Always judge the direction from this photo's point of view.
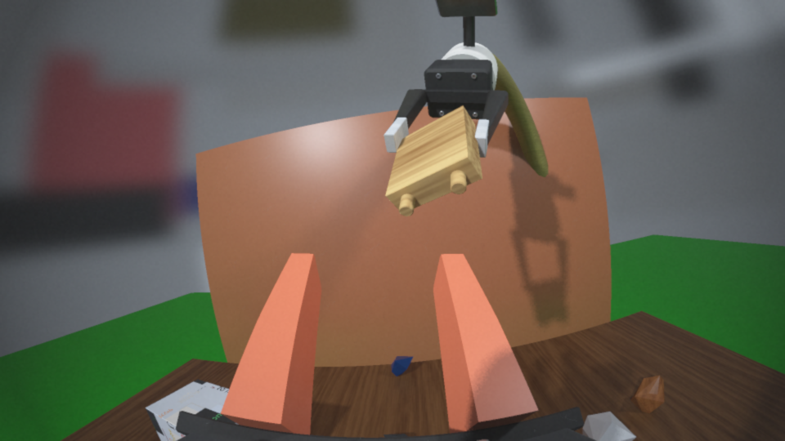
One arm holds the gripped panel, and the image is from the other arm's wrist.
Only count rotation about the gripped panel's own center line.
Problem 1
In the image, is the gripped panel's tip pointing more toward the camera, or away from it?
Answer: Toward
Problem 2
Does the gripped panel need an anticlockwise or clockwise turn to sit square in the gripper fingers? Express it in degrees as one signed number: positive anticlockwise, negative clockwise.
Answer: -27
